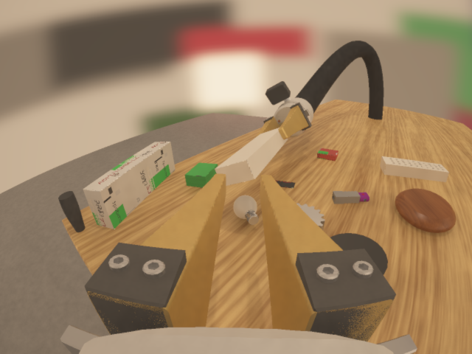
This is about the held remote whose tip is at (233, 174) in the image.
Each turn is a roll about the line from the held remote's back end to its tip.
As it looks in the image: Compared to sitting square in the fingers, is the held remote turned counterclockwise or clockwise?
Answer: clockwise

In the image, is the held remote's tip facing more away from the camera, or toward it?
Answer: toward

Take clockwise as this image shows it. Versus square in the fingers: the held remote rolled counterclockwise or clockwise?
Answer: clockwise

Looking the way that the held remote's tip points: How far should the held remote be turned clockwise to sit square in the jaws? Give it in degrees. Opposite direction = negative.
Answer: 8
